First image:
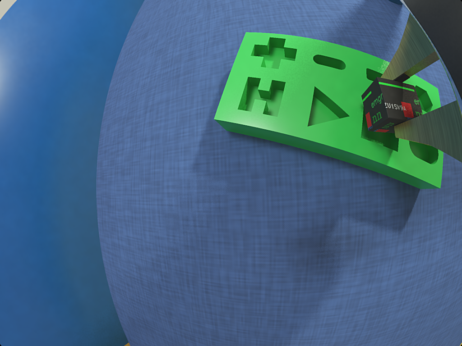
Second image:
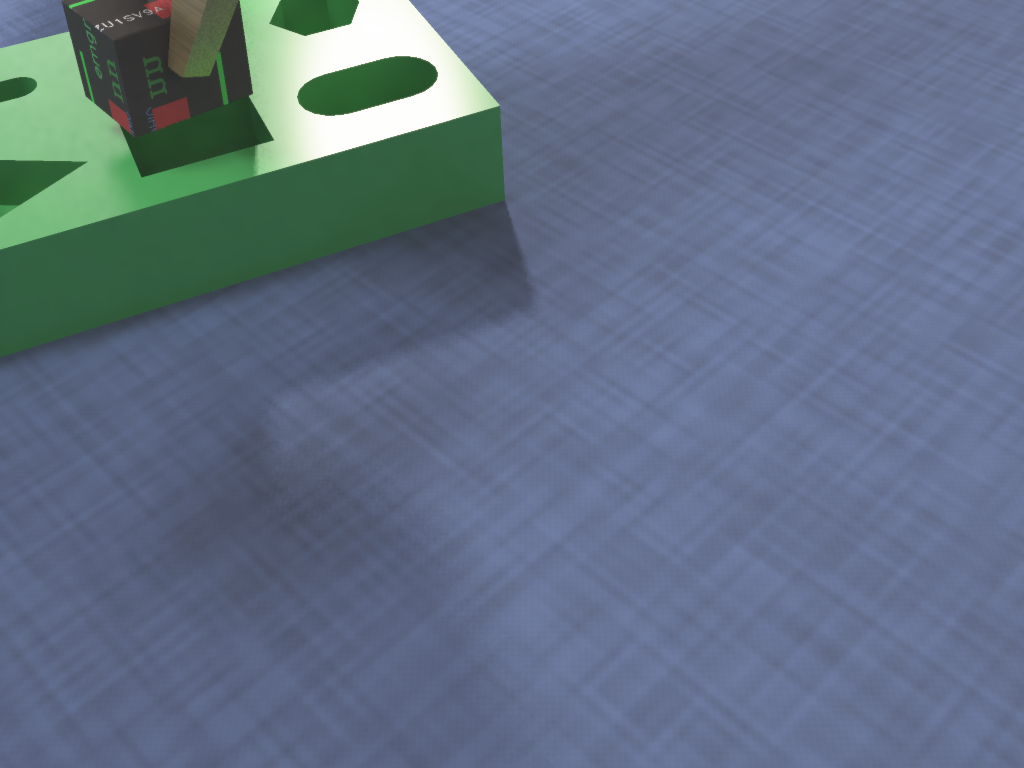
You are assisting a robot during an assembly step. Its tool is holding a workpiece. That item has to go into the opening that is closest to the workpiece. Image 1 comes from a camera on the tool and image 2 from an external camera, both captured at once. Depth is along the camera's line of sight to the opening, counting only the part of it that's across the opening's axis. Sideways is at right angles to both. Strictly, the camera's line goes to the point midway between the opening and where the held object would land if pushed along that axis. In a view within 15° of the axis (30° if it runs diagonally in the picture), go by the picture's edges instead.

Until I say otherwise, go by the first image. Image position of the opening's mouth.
[381, 127]
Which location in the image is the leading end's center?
[383, 114]
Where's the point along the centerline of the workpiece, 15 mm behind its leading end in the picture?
[395, 106]
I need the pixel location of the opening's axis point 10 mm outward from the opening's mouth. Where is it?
[388, 123]
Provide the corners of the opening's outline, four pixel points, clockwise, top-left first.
[363, 104], [399, 119], [397, 152], [360, 137]
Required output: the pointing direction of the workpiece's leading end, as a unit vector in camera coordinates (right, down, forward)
[0.23, 0.08, 0.97]
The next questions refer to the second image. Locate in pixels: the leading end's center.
[169, 96]
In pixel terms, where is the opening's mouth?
[195, 132]
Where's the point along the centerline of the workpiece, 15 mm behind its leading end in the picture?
[158, 37]
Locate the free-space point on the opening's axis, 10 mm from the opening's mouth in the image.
[185, 95]
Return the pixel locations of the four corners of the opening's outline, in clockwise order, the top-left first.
[119, 124], [245, 90], [274, 140], [141, 177]
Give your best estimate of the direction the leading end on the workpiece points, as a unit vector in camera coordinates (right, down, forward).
[-0.01, 0.73, 0.68]
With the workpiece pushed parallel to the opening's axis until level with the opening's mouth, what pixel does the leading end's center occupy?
[177, 123]
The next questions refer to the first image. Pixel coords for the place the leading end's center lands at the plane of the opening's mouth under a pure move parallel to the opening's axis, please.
[378, 118]
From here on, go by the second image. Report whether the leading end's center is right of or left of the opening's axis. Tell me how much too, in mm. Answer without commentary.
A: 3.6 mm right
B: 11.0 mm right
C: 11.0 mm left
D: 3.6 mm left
D
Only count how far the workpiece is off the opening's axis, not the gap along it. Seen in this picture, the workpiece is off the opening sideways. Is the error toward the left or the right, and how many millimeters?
Toward the left, 3.6 mm
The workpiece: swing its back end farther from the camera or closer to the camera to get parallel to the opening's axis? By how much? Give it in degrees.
1.1 deg closer
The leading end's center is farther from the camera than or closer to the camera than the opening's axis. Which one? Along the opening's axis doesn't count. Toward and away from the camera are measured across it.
farther
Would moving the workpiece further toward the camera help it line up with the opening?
Yes
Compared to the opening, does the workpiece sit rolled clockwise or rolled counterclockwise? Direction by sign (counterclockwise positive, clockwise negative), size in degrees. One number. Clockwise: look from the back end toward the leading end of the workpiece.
16.5
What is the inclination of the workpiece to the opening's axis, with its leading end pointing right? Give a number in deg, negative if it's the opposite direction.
-3.9
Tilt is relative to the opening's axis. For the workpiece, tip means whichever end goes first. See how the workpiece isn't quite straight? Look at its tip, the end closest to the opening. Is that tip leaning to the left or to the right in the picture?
Left
